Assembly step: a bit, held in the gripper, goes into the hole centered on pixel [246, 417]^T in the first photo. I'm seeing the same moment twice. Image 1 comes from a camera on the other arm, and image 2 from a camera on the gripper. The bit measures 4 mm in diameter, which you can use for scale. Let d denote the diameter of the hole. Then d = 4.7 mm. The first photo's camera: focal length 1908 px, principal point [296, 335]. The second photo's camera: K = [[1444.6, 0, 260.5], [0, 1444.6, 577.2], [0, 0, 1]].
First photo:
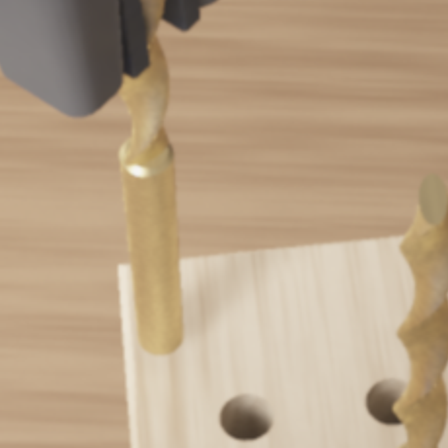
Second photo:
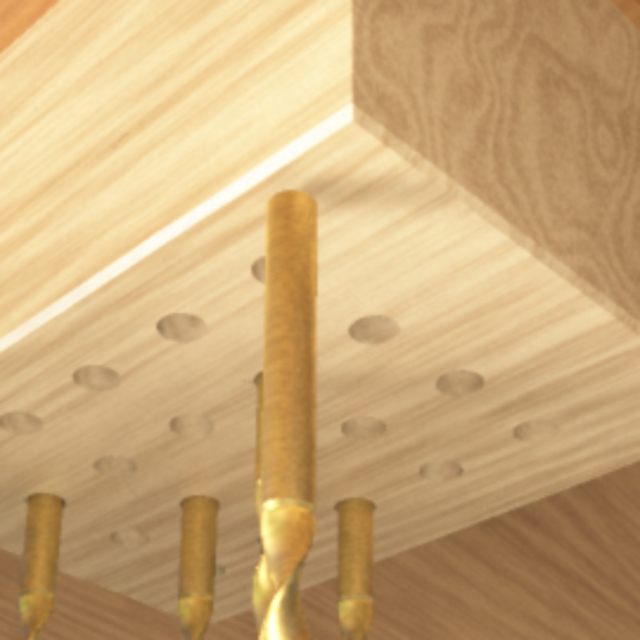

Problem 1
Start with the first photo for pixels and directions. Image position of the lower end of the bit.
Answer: [161, 337]
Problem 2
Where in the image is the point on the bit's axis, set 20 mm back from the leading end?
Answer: [150, 203]
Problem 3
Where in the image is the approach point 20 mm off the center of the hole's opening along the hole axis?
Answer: [234, 281]
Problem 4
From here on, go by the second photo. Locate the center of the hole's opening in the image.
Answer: [278, 270]
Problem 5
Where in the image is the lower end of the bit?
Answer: [292, 202]
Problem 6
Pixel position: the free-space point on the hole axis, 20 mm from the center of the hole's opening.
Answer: [274, 478]
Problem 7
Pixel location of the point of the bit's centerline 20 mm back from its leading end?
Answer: [289, 431]
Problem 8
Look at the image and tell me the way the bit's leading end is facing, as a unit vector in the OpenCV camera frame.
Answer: [0.02, -0.93, 0.36]
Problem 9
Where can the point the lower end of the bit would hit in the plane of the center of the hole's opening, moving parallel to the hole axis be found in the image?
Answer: [292, 190]
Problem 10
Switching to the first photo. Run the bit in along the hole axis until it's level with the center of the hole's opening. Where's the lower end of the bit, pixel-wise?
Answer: [162, 345]
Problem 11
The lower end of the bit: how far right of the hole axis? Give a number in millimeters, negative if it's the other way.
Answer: -6.3
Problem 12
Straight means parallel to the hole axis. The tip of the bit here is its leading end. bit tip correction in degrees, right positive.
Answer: 2
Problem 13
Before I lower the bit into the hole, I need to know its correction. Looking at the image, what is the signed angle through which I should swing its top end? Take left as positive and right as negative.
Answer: 2°
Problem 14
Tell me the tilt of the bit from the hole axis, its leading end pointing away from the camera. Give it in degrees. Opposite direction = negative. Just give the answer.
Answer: +2
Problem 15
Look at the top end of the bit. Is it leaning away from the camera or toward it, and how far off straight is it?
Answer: Toward the camera, 2 degrees
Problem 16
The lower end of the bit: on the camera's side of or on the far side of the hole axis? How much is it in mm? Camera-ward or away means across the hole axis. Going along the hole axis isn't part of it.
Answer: 8.2 mm to the far side
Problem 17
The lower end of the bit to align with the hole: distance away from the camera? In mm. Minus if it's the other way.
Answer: -8.2
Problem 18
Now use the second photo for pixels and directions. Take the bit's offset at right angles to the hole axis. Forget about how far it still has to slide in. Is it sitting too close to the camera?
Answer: Yes
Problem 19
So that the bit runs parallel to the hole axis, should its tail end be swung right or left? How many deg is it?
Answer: 0 degrees
